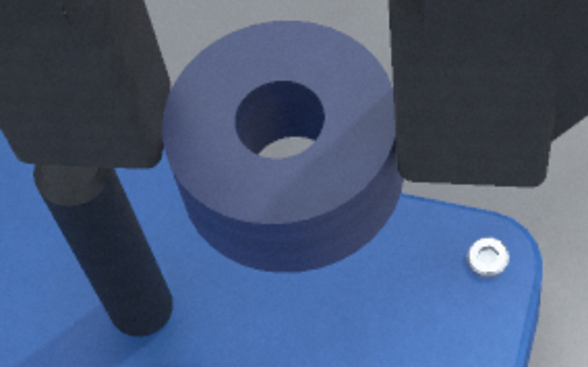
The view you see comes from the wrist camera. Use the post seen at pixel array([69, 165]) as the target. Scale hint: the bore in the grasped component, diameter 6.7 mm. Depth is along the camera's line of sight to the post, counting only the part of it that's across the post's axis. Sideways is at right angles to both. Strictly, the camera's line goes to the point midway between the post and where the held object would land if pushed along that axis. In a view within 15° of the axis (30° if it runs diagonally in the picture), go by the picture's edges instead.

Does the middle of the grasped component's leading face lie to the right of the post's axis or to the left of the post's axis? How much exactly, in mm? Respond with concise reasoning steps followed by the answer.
Lower end at (293, 173), post at (69, 165)
Gap along the axis ≈ 1.9 mm
Pushed straight on, it lands at (295, 184)
Its miss has a component of 204.9 px right
Scale that way ≈ 12.71 px/mm
Offset = 204.9 / 12.71 = 16.1 mm
Final answer: Right, 16.1 mm
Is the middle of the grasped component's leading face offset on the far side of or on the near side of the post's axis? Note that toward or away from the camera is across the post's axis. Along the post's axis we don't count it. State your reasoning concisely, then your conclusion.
Lower end at (293, 173), post at (69, 165)
Gap along the axis ≈ 1.9 mm
Pushed straight on, it lands at (295, 184)
Its miss has a component of 93.9 px to the near side
Scale that way ≈ 11.29 px/mm
Offset = 93.9 / 11.29 = 8.3 mm
Final answer: Near side
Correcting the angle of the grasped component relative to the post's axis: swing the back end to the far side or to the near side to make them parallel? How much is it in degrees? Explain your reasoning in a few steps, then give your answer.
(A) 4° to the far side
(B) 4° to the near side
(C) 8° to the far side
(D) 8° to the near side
Lower end at (293, 173)
10 mm back along its center line: (276, 106)
If it were straight, that would be at (279, 115)
The difference has a component of 9.1 px to the far side
At about 12.22 px/mm, that's 9.1 / 12.22 = 0.7 mm
Its back end leans asin(0.7 / 10) = 4° that way, so its lower end points to the near side
Final answer: B
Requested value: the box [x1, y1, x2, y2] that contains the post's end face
[41, 140, 98, 191]
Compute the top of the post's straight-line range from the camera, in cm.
14.2 cm
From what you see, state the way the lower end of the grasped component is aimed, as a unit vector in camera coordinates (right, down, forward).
[0.04, 0.46, 0.89]
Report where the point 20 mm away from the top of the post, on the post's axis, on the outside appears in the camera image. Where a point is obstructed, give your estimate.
(6, 41)
